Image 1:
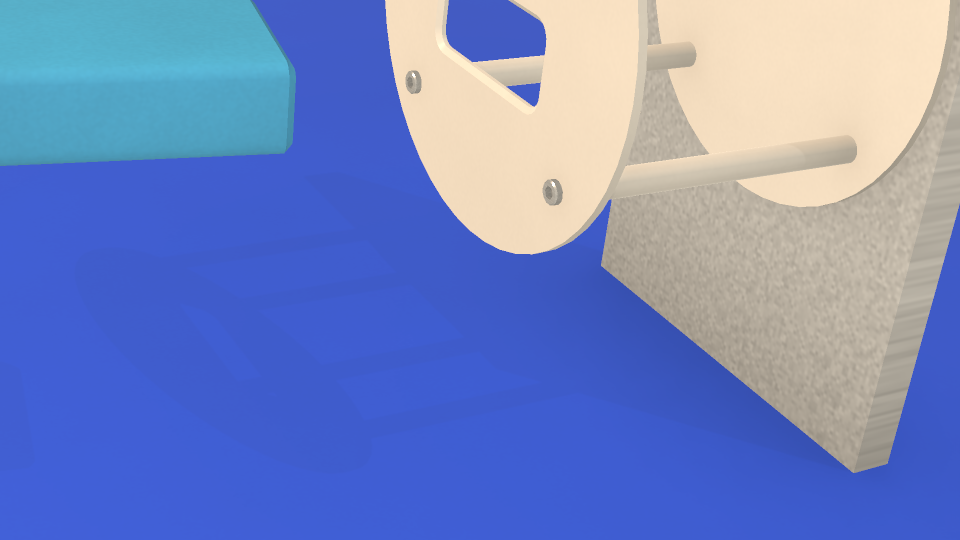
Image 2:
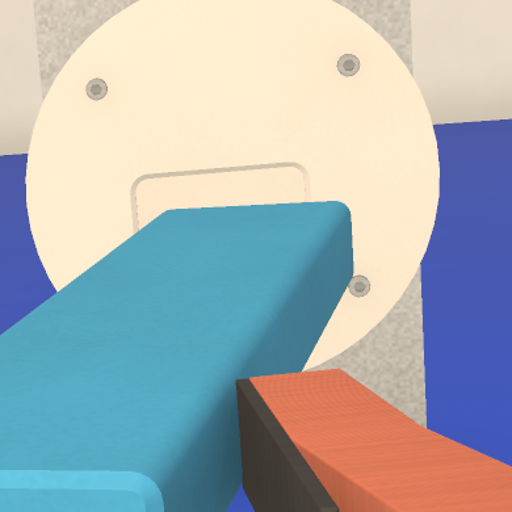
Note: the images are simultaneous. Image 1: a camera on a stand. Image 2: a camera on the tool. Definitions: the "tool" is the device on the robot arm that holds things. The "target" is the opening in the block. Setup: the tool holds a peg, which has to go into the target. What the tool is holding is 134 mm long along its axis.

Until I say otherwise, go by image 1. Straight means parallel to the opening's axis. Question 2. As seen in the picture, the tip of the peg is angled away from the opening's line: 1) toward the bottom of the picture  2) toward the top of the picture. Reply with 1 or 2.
1
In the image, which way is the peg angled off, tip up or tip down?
Tip down
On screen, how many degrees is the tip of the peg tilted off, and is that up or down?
4°, down
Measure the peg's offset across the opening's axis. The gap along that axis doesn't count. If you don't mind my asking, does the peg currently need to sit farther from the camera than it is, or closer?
farther
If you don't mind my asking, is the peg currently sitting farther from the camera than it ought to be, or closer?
closer
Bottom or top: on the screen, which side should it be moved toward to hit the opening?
top
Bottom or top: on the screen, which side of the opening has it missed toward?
bottom
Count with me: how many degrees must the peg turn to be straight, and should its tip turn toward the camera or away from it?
10 degrees, away from the camera.
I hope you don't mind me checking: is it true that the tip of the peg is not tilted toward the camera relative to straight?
No
